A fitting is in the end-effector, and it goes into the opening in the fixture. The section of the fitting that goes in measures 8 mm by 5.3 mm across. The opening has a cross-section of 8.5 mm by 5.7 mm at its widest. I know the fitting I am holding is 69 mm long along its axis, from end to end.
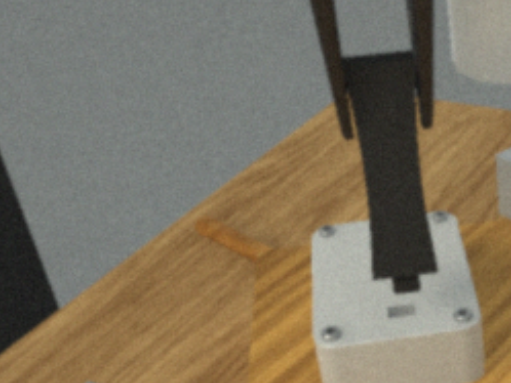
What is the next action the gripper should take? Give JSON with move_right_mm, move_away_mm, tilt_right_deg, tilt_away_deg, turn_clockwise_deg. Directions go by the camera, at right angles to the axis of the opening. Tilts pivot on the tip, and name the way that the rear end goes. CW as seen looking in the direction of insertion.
{"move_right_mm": -2.5, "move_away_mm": 5.1, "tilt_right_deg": 0, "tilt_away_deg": -8, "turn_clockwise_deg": -1}

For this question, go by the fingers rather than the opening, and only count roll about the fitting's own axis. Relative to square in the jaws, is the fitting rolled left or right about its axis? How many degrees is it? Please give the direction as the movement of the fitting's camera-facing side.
Hard to tell from this view: probably between 22 degrees left and 9 degrees right. I'd look again from closer, or from another side.

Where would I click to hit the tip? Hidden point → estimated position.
(407, 289)

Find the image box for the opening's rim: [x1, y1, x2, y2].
[387, 303, 416, 318]

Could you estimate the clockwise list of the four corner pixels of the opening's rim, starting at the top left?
(387, 307), (414, 303), (416, 314), (388, 318)

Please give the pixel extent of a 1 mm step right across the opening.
3.3

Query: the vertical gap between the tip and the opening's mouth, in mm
11.2

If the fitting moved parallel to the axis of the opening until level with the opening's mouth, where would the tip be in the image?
(411, 319)
